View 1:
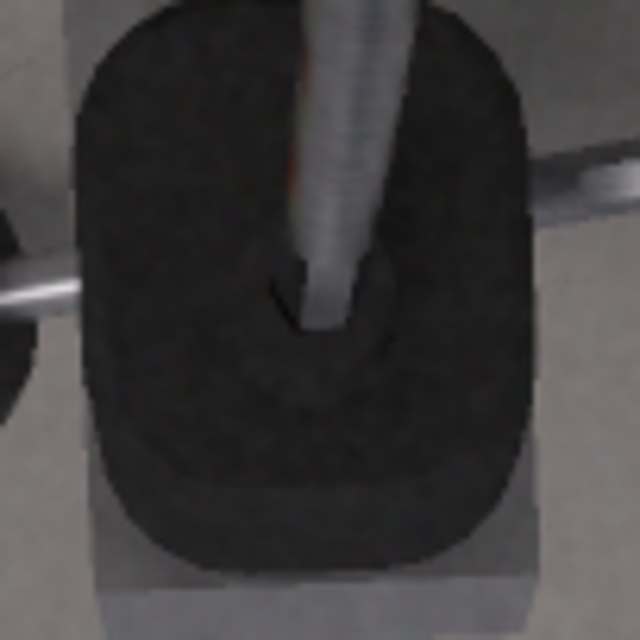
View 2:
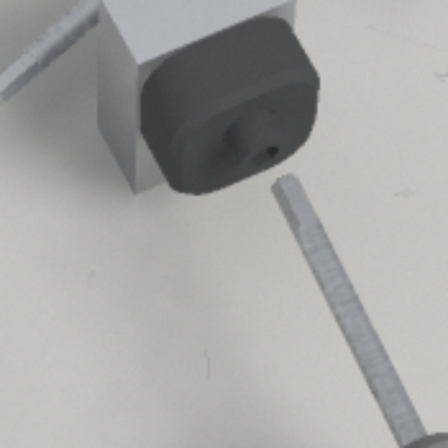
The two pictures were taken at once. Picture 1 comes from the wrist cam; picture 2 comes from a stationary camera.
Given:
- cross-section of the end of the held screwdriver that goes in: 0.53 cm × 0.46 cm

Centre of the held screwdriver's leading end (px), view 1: x=320, y=289
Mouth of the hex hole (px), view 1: x=314, y=288
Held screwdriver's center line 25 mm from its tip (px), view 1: x=348, y=93
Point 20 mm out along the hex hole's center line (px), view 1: x=316, y=145
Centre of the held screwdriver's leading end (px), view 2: x=283, y=181
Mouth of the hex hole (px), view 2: x=265, y=155
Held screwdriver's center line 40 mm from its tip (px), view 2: x=382, y=378
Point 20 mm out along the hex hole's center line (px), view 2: x=318, y=249
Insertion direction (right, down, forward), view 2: [-0.42, -0.76, 0.50]
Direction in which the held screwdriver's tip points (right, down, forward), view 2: [-0.37, -0.78, 0.50]
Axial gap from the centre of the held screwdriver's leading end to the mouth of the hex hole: 7.1 mm
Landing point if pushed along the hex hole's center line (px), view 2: x=264, y=148
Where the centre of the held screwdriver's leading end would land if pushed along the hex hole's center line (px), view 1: x=319, y=334
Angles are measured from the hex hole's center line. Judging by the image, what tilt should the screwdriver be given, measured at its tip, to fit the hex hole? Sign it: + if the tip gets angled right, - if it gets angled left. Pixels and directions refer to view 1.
3°
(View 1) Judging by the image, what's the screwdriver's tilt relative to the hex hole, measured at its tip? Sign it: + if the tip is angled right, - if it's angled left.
-3°
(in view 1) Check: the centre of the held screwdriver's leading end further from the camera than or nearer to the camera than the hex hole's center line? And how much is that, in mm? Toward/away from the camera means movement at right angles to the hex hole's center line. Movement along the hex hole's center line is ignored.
Nearer, 2.8 mm
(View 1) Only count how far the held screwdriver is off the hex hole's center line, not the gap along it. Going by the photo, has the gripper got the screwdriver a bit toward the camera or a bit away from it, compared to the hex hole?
A bit toward the camera, 2.8 mm.
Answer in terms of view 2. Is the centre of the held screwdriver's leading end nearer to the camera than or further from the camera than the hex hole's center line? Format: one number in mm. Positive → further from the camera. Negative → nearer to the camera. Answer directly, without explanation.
-2.7
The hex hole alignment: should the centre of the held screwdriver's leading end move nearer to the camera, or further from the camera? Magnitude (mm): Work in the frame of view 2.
Further, 2.7 mm
